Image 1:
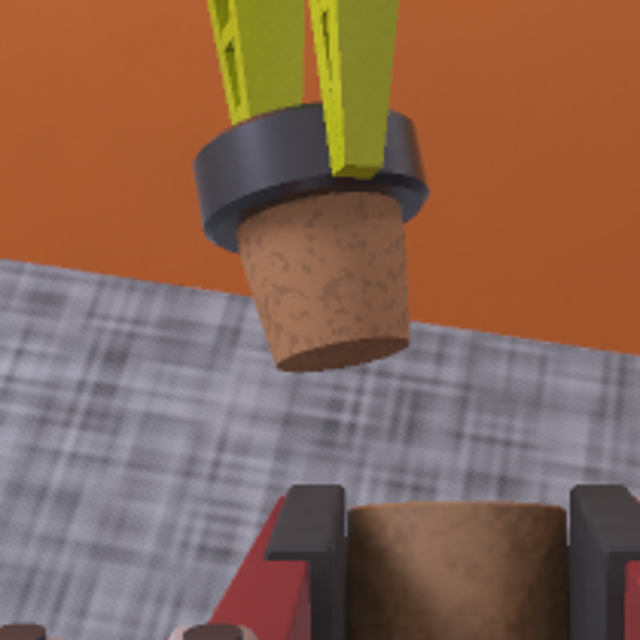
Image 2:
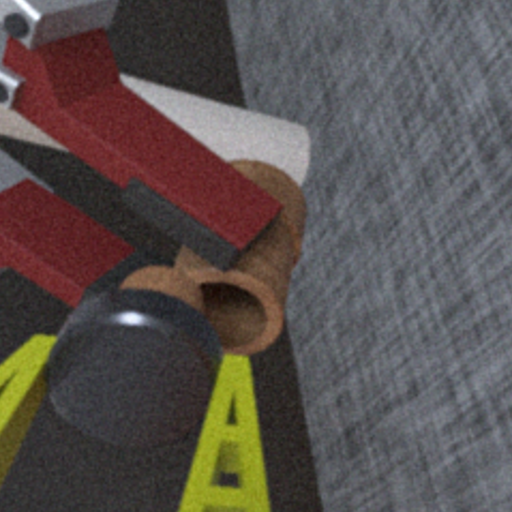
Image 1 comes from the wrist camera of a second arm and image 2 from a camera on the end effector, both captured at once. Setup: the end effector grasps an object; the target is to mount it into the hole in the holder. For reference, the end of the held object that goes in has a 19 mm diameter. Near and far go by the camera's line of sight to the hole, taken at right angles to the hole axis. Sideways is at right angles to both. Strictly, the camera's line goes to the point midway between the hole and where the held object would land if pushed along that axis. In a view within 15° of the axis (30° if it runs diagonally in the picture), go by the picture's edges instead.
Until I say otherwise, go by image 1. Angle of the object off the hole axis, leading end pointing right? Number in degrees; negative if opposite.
11

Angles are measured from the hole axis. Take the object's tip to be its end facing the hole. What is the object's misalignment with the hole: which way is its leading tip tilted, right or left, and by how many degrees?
Right, 11 degrees

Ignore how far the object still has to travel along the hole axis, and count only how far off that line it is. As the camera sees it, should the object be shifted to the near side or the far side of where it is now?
the far side

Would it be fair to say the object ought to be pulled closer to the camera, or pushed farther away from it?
pushed
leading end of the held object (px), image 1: [343, 355]
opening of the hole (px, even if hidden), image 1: [456, 509]
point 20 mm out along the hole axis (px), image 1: [455, 349]
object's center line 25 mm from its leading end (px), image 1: [305, 149]
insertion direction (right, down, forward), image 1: [0.00, 0.98, -0.19]
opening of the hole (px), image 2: [222, 315]
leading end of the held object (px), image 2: [162, 302]
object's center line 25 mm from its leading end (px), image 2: [132, 385]
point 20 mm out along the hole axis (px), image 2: [204, 383]
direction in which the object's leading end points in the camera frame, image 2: [-0.08, -0.49, 0.87]
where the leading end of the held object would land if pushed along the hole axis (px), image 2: [181, 249]
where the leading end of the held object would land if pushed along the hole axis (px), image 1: [342, 500]
